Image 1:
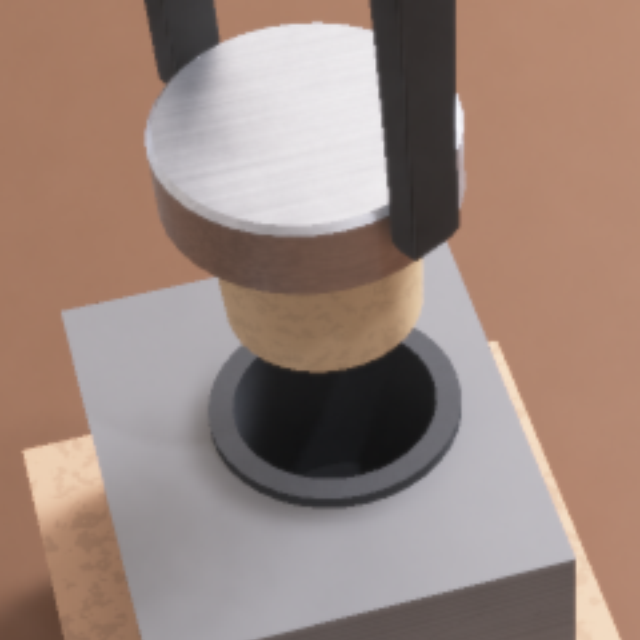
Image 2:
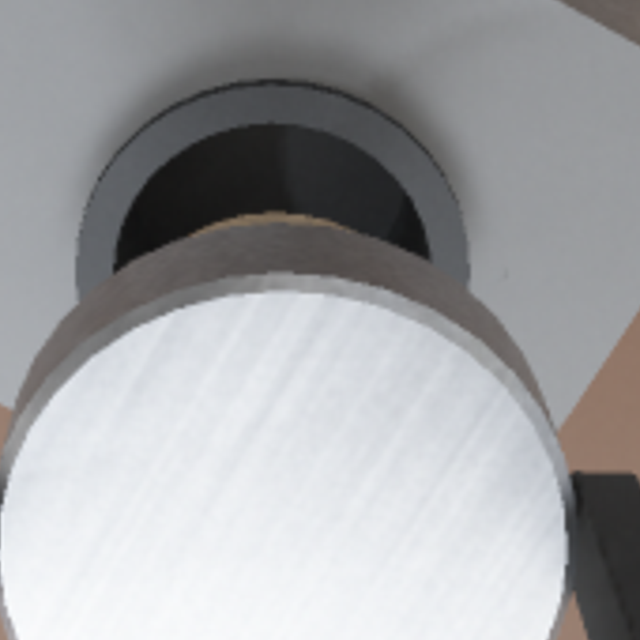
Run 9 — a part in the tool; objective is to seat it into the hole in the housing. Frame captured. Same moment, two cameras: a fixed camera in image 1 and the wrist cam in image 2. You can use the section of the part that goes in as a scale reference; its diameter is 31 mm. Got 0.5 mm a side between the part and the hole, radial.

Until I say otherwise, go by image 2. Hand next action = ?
It's lined up and straight, so push it straight in.
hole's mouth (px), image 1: (334, 400)
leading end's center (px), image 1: (324, 299)
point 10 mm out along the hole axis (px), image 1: (329, 357)
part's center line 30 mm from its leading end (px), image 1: (306, 145)
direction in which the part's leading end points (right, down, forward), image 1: [0.01, 0.62, 0.78]
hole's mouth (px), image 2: (272, 276)
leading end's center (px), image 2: (275, 367)
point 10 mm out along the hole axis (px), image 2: (273, 313)
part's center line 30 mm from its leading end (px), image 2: (280, 526)
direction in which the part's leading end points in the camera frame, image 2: [0.02, -0.29, 0.96]
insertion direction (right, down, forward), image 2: [0.02, -0.29, 0.96]
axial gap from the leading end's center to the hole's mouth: 22.4 mm
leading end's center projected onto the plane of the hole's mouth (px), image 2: (272, 278)
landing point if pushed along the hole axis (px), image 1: (336, 399)
